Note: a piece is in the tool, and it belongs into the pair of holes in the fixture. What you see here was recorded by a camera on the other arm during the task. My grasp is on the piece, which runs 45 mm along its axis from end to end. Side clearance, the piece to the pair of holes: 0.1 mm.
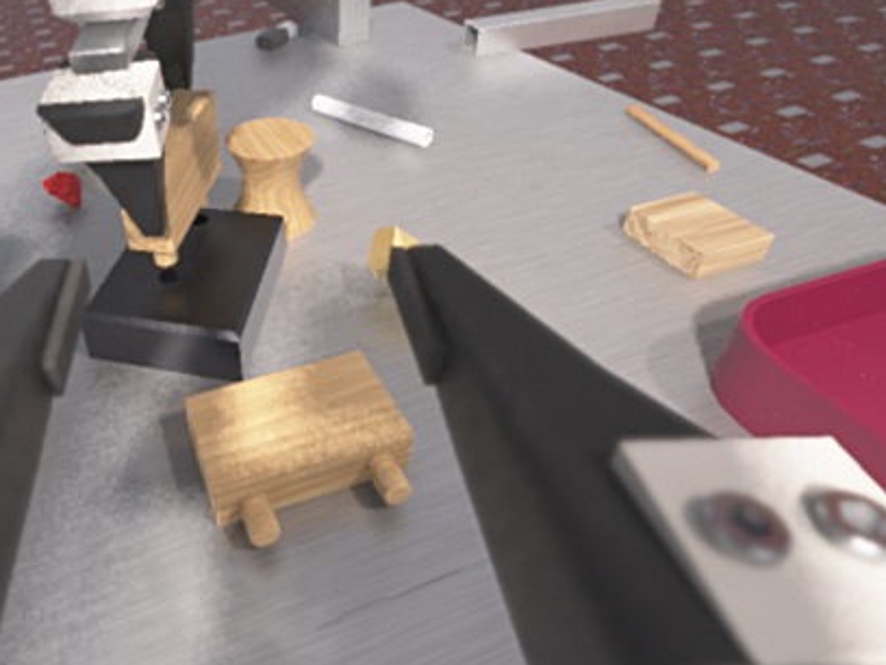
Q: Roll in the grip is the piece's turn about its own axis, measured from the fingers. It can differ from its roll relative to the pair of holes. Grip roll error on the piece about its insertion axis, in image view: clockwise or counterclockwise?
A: clockwise
